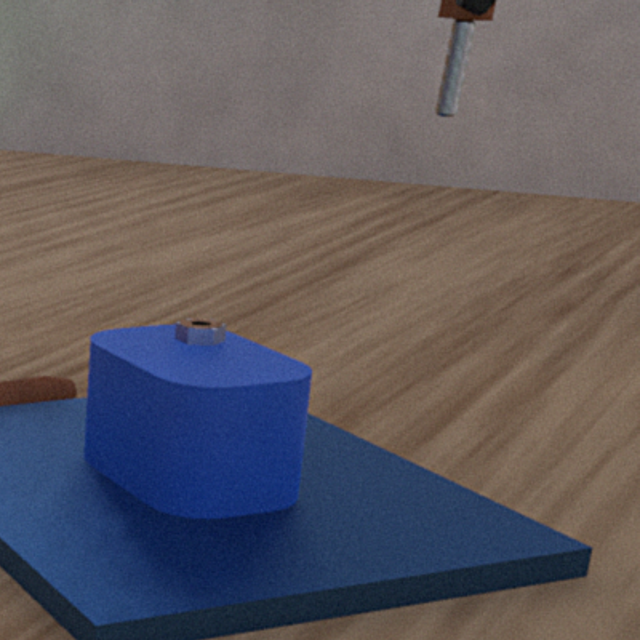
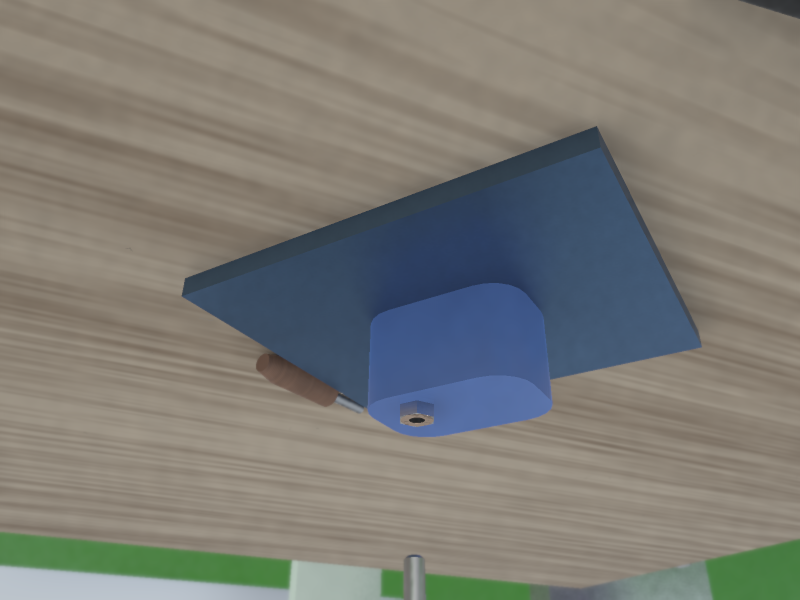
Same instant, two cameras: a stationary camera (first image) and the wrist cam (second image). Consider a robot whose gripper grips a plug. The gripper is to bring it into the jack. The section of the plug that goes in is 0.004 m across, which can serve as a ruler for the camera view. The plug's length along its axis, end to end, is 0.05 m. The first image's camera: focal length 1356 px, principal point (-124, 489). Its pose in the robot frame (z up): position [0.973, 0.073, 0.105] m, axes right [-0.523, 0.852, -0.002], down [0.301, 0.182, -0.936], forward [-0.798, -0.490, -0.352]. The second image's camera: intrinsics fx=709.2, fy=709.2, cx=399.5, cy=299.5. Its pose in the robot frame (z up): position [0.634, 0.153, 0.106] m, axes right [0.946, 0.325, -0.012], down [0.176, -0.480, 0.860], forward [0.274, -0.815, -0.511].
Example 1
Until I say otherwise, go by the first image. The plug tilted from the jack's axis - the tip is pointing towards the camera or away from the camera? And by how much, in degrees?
0°

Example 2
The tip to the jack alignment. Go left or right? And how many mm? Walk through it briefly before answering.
Tip at (445, 116), jack at (201, 323)
Gap along the axis ≈ 43.4 mm
Pushed straight in, it lands at (414, 332)
Its miss has a component of 213.1 px right
Scale that way ≈ 4.98 px/mm
Offset = 213.1 / 4.98 = 42.8 mm
=> Left, 42.8 mm

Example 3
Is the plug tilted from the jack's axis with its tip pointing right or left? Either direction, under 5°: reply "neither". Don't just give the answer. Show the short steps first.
Tip at (445, 116)
10 mm back along its center line: (455, 62)
If it were straight, that would be at (452, 62)
The difference has a component of 3.3 px right
At about 5.57 px/mm, that's 3.3 / 5.57 = 0.6 mm
Its tail end leans asin(0.6 / 10) = 3° that way, so its tip points left
=> neither
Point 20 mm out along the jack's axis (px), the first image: (209, 229)
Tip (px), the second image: (414, 556)
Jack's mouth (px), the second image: (416, 420)
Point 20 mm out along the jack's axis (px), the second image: (417, 494)
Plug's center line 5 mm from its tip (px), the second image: (414, 584)
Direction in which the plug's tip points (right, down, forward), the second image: [0.00, -0.83, 0.56]
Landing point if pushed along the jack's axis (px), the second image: (414, 347)
